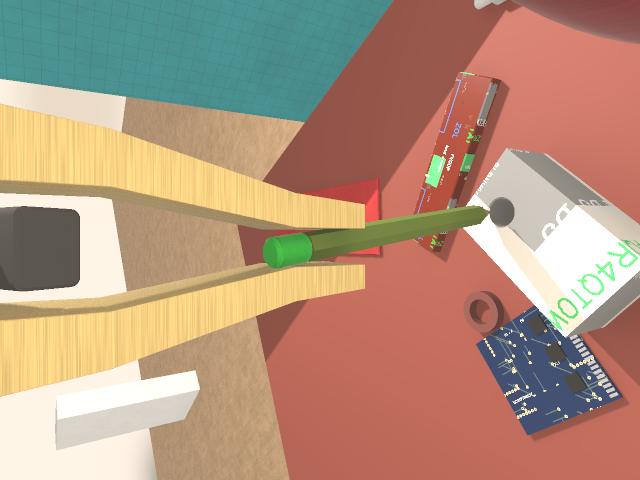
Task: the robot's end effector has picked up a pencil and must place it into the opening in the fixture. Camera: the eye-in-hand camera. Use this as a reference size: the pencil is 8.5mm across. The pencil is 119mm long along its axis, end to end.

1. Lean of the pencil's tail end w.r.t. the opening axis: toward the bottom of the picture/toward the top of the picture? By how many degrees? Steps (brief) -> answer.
Leading end at [488, 212]
50 mm back along its center line: [423, 224]
If it were straight, that would be at [405, 210]
The difference has a component of 13.4 px toward the bottom of the picture
At about 2.7 px/mm, that's 13.4 / 2.7 = 5.0 mm
Its tail end leans asin(5.0 / 50) = 6° that way, so its leading end points toward the top of the picture
Answer: Down, 6°
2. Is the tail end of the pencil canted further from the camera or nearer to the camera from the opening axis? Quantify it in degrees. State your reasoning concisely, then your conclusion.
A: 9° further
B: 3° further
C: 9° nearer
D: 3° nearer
If it were straight, the pencil would be seen about 36° from end-on
It's seen about 27° from end-on
Its tail end leans 36 - 27 = 9° nearer to the camera, so its leading end points further from the camera
Answer: C
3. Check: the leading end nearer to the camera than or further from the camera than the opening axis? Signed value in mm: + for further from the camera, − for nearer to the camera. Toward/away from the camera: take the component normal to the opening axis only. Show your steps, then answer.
Leading end at [488, 212], opening at [500, 212]
Gap along the axis ≈ 0.2 mm
Pushed straight in, it lands at [489, 212]
Its miss has a component of 11.6 px further from the camera
Scale that way ≈ 2.02 px/mm
Offset = 11.6 / 2.02 = 5.7 mm
Answer: 5.7
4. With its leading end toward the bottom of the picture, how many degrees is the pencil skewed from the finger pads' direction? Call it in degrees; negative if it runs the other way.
-8
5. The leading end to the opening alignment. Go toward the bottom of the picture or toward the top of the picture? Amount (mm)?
Down, 0.1 mm
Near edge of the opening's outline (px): [513, 212]
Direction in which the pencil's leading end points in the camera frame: [0.74, -0.13, 0.66]
